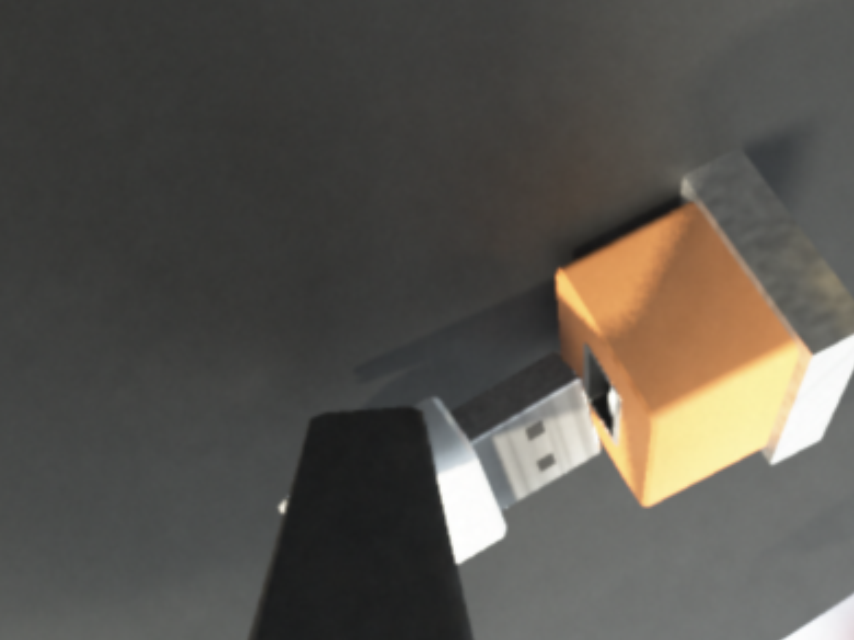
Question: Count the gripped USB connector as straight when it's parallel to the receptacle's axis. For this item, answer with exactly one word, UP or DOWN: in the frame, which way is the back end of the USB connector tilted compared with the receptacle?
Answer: DOWN
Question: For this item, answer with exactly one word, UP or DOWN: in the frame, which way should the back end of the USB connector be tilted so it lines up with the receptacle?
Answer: UP
